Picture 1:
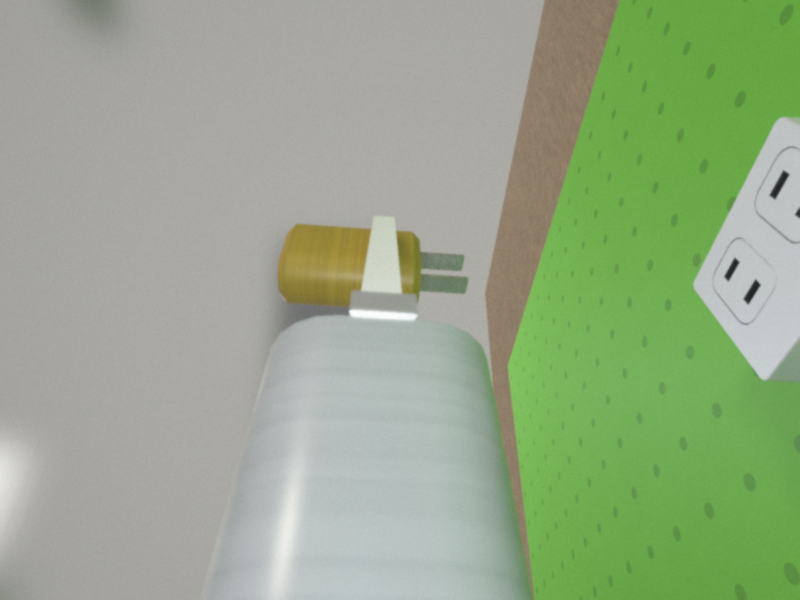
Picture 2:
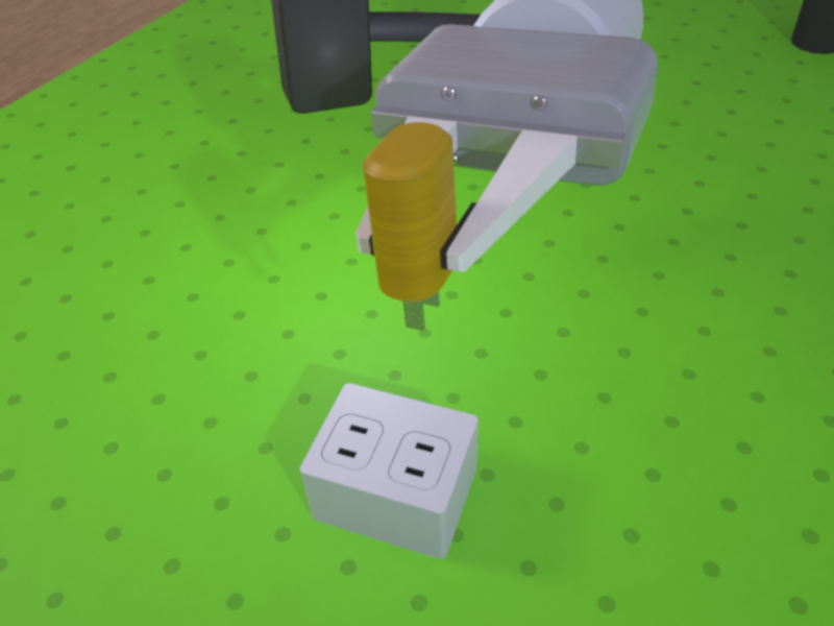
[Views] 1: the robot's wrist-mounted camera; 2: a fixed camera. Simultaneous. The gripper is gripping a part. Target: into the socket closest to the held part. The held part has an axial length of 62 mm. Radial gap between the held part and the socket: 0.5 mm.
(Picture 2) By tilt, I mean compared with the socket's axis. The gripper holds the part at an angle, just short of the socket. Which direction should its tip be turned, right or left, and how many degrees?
Left, 2.1 degrees

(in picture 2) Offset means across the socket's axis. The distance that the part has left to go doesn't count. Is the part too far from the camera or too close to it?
Too close to the camera, by 5 mm.

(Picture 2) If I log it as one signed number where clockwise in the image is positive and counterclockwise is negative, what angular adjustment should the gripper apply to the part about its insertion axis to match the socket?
-3.2°

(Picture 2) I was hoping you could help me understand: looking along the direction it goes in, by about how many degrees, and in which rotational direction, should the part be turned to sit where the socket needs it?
3.2° counterclockwise

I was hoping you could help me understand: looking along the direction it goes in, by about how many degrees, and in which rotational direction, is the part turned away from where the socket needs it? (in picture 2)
3.2° clockwise

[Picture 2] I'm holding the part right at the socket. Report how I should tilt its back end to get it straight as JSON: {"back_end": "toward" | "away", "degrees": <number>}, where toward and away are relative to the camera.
{"back_end": "toward", "degrees": 5.2}

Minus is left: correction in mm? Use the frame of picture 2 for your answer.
-4 mm

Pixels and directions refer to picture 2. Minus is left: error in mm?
4 mm

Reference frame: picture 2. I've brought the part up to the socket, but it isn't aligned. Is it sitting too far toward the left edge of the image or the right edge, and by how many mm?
The right edge, 4 mm
